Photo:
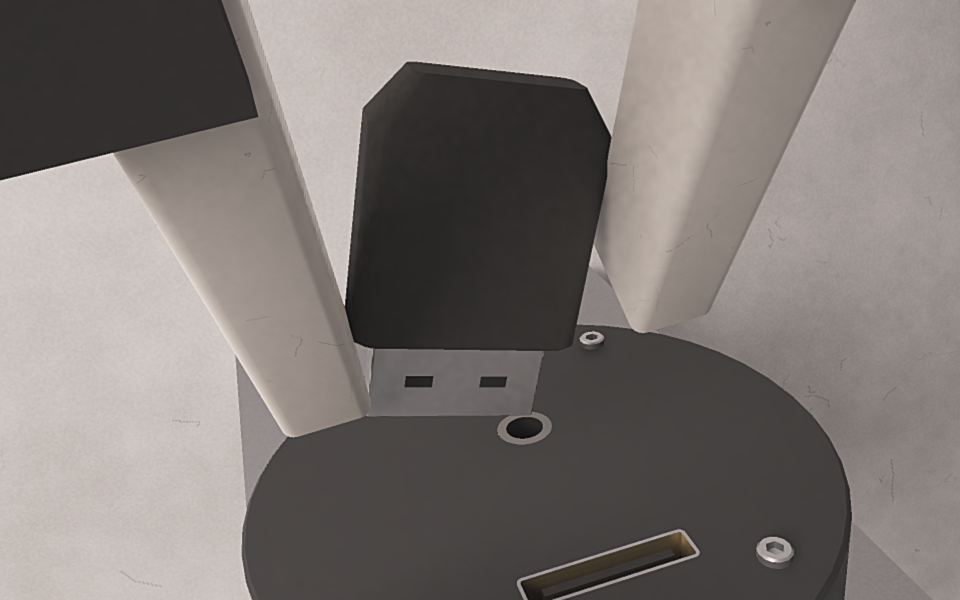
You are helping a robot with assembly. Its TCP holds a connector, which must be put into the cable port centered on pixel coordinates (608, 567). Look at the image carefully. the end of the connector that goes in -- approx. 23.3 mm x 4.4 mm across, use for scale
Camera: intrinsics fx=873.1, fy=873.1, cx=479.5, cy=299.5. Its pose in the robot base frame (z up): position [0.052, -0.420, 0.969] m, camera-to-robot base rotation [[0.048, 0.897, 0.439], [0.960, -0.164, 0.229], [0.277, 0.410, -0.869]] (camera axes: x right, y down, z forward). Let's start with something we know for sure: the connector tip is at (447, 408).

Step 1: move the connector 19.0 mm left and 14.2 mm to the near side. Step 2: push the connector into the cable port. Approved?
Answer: Not yet. That move goes the wrong way. Tilt the connector's tail end 15° left and 3° to the near side, pivoting on its tip. Roll it 2° counterclockwise, as seen from its tail end. Shift the connector 19.0 mm right and 14.2 mm to the near side. Then push it straight in.

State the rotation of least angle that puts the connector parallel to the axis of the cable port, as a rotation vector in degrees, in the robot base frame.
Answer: [0, -1, 16]

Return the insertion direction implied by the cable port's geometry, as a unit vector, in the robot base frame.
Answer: [1.00, 0.08, 0.00]

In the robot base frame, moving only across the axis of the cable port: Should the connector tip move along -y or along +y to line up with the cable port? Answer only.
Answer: +y
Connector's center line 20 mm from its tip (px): (467, 275)
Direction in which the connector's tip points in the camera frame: [-0.14, 0.91, 0.40]
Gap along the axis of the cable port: 18.7 mm
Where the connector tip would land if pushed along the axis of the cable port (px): (465, 512)
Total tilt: 16°
